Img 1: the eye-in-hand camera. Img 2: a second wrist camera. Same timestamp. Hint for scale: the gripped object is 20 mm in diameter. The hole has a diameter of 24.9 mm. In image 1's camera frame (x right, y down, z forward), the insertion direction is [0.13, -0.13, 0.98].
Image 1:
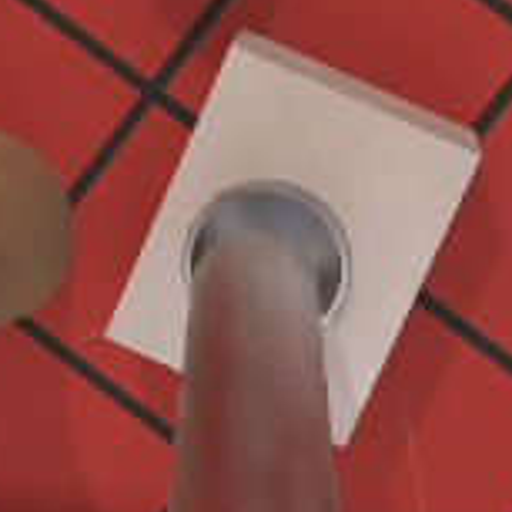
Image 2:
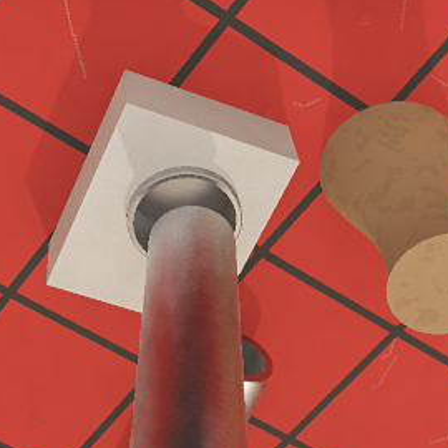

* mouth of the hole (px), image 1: (265, 267)
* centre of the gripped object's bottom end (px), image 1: (254, 291)
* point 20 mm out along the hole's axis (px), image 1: (254, 308)
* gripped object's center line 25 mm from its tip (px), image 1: (253, 362)
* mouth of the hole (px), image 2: (184, 222)
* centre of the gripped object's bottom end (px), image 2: (192, 244)
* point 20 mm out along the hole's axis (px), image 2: (191, 272)
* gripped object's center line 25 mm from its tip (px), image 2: (191, 305)
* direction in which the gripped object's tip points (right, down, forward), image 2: [0.05, -0.38, 0.92]
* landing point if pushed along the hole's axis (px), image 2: (188, 219)
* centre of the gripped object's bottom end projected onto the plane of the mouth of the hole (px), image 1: (259, 271)
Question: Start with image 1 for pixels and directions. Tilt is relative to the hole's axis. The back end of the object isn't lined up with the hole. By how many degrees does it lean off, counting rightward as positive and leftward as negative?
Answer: +6°
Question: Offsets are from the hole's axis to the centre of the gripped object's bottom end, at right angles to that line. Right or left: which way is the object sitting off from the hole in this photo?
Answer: left
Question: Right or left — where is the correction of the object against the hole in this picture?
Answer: Right
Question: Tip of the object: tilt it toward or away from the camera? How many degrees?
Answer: Away, 3°
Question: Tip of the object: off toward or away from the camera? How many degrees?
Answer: Toward, 3°
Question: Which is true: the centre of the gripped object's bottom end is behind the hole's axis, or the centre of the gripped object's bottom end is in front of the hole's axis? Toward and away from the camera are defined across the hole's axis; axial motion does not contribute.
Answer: behind
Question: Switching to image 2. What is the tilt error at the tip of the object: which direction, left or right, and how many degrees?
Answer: Right, 4°
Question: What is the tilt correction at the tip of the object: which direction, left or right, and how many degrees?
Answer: Left, 4°
